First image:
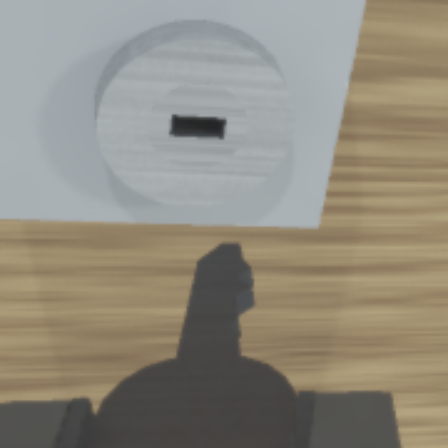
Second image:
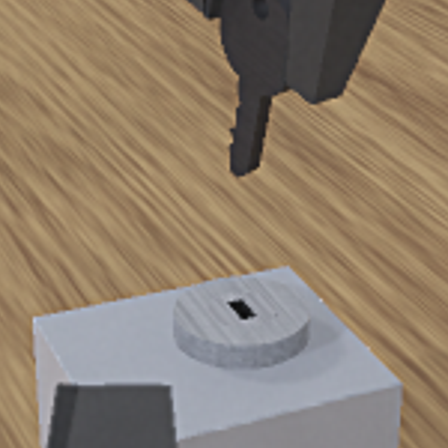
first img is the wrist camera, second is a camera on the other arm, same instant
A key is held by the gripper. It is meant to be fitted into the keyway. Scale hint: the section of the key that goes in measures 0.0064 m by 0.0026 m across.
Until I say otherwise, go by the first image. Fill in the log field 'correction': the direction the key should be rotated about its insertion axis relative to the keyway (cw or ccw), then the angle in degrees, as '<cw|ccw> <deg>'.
cw 14
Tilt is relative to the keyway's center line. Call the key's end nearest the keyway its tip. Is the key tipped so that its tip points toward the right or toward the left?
Its tip points toward the right.
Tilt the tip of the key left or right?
Left
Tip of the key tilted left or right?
Right
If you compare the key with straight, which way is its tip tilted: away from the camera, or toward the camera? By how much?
Away from the camera, 2 degrees
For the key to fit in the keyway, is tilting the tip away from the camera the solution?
No
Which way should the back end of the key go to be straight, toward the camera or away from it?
Away from the camera, by 2°.
